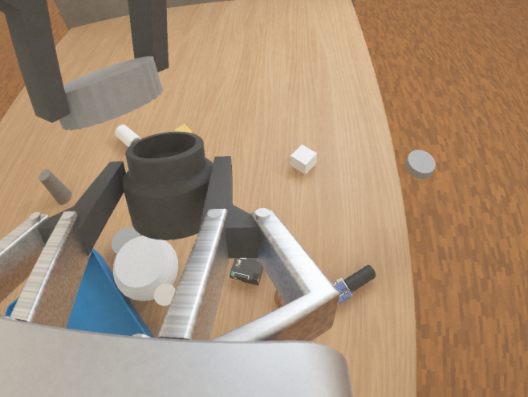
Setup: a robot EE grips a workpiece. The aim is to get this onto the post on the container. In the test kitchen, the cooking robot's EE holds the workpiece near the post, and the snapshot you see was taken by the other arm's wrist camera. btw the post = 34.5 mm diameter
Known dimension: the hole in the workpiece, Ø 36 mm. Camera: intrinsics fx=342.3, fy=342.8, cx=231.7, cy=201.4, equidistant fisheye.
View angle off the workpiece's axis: 78°
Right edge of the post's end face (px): (200, 138)
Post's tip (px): (163, 144)
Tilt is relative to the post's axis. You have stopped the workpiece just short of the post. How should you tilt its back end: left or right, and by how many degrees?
Right, 8°
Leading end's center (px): (111, 106)
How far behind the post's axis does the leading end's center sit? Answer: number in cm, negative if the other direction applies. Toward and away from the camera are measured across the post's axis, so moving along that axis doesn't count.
-1.19
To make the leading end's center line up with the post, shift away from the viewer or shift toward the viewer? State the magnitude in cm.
1.19 cm away
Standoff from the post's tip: 2.38 cm
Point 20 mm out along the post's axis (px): (157, 100)
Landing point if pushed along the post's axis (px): (123, 163)
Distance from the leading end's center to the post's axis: 2.17 cm
